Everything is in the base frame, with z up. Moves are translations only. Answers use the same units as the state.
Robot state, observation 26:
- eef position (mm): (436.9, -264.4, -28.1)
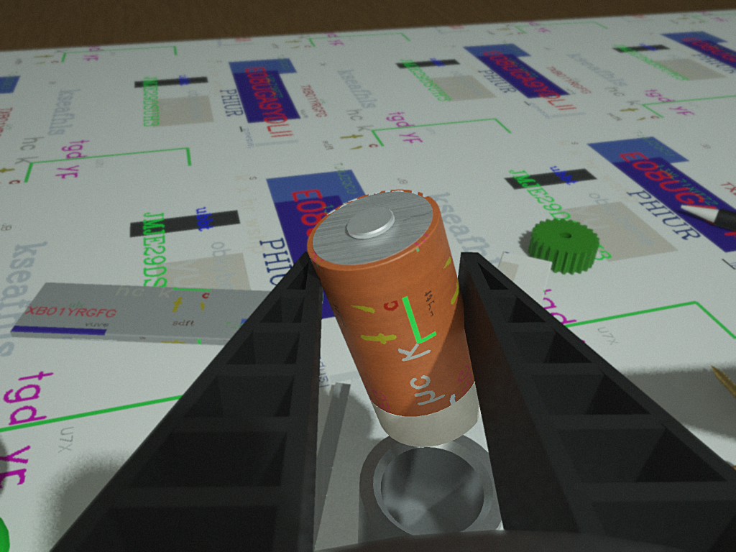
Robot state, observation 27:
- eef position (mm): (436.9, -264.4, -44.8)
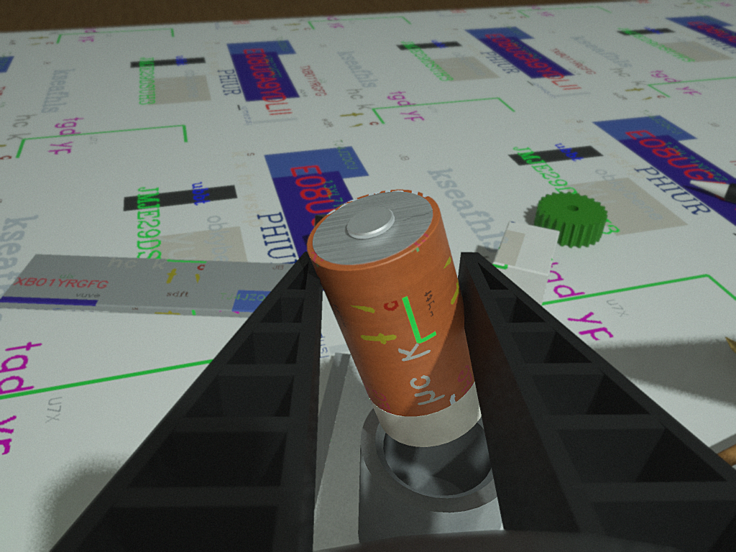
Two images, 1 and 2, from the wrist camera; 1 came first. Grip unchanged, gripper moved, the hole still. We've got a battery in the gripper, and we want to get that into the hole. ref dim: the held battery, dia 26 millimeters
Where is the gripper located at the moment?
(436.9, -264.4, -44.8)
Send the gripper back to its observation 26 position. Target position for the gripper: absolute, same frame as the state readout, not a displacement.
(436.9, -264.4, -28.1)
